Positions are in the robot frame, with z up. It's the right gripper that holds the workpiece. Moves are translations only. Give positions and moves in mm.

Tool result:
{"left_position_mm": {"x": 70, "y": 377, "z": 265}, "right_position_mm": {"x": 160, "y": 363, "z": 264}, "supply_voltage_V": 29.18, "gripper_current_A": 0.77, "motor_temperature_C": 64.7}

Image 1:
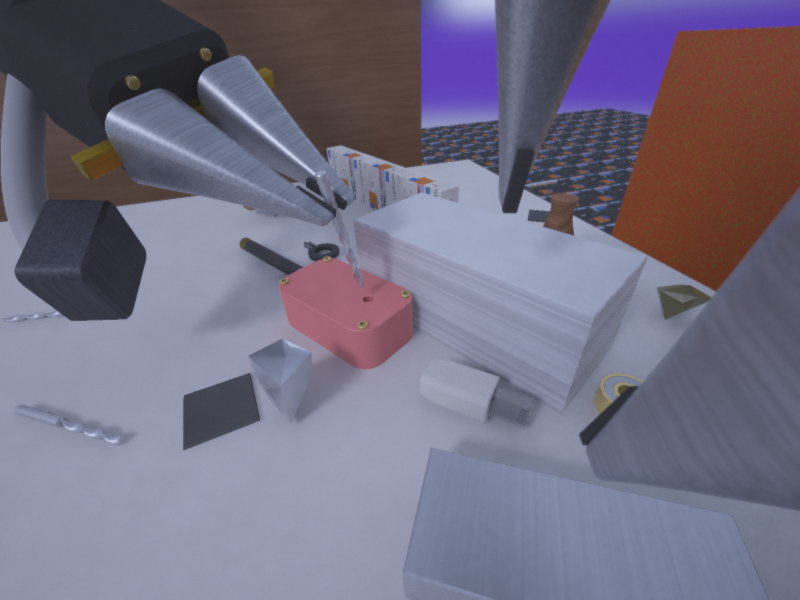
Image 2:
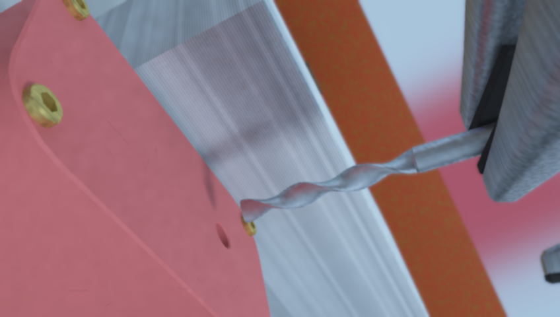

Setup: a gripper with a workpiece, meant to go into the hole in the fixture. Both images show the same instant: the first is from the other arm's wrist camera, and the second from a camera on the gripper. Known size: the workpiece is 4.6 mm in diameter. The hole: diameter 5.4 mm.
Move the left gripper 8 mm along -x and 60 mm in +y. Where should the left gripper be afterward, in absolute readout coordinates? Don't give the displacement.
{"x": 62, "y": 437, "z": 265}
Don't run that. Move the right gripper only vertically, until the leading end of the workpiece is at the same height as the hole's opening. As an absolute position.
{"x": 160, "y": 363, "z": 257}
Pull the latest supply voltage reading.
29.18 V
